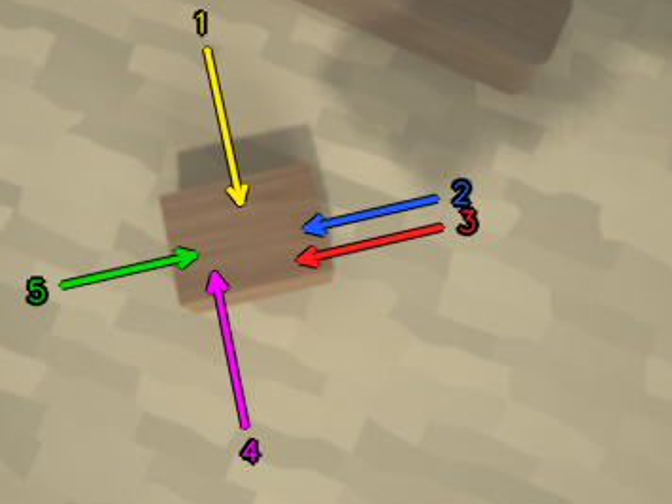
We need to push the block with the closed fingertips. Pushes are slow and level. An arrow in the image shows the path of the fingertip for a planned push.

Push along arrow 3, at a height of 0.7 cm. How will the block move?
It slides, and turns clockwise by about 20° (seen from above).
